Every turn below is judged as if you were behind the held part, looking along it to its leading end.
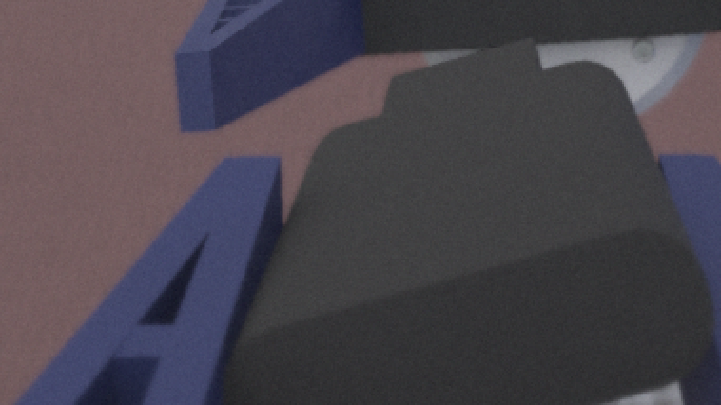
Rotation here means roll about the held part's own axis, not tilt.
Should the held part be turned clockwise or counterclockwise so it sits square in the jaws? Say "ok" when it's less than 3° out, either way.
Clockwise
